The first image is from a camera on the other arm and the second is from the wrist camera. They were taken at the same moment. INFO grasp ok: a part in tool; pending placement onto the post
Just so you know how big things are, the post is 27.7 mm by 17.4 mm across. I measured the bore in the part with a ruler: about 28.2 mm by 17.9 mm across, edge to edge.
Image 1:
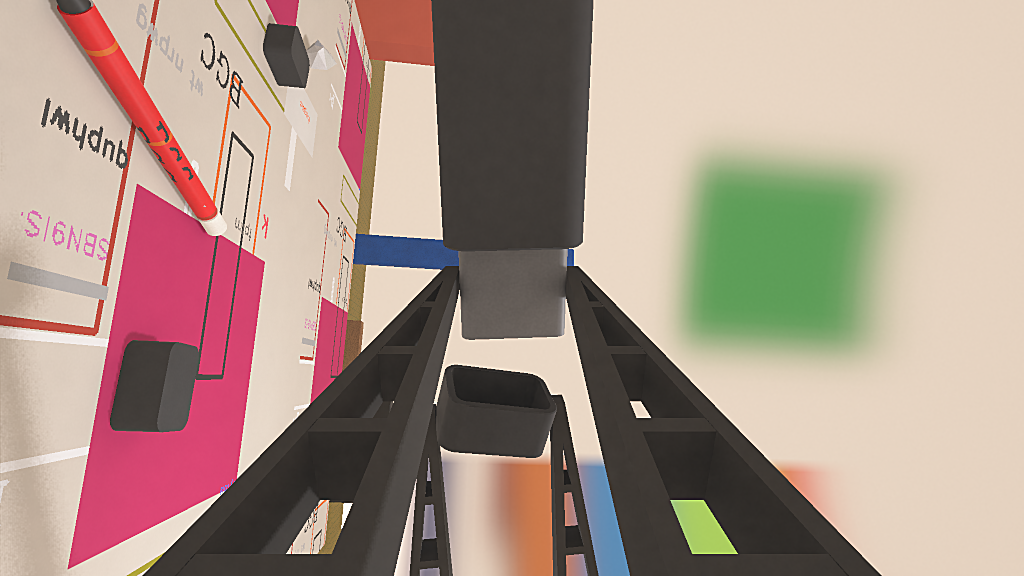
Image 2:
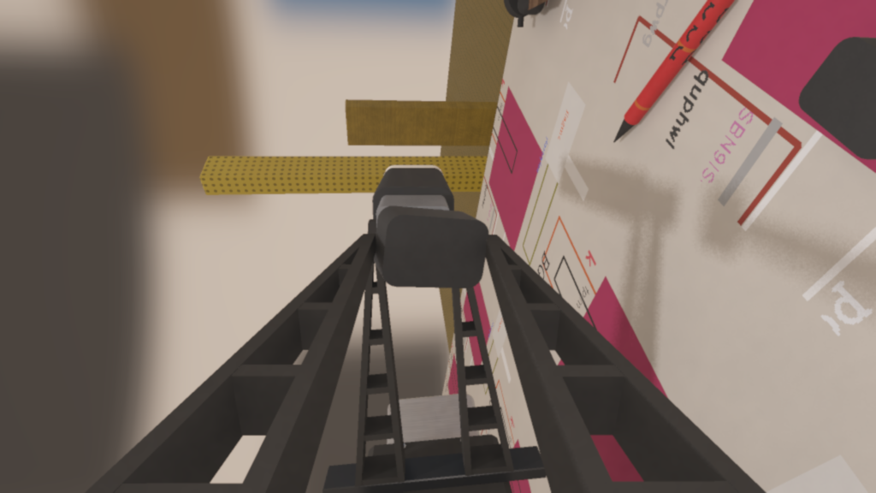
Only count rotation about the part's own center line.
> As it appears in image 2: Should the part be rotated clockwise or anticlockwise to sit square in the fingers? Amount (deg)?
Anticlockwise, 7°

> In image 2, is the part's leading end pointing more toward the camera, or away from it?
Away

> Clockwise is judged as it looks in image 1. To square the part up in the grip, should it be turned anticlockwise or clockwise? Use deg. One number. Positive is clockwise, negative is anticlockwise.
7
